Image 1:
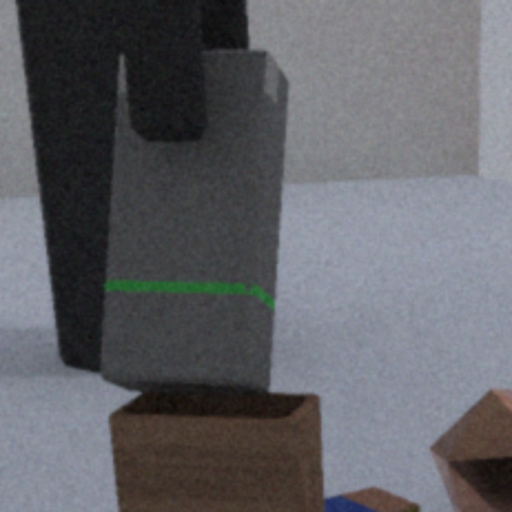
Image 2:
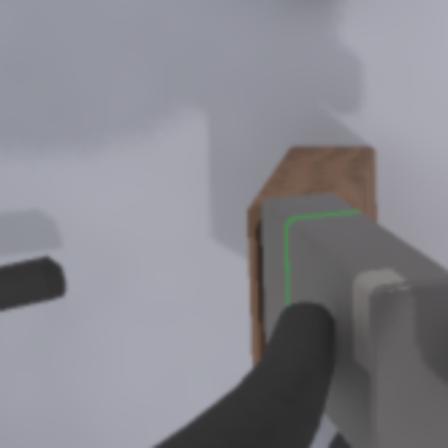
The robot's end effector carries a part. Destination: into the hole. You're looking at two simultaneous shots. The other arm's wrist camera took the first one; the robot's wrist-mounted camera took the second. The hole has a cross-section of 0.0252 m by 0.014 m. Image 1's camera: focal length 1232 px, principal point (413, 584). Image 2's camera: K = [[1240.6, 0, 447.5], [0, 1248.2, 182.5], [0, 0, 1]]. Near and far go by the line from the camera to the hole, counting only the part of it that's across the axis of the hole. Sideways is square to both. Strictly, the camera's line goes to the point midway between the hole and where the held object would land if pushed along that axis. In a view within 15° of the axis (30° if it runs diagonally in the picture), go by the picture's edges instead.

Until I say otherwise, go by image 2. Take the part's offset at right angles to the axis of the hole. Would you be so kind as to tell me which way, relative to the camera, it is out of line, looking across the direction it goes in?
Toward the camera
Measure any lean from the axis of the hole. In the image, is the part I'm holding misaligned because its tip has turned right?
No
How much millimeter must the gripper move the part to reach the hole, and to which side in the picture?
1.9 mm to the right
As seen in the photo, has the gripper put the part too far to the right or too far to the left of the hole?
It has put it too far to the left.
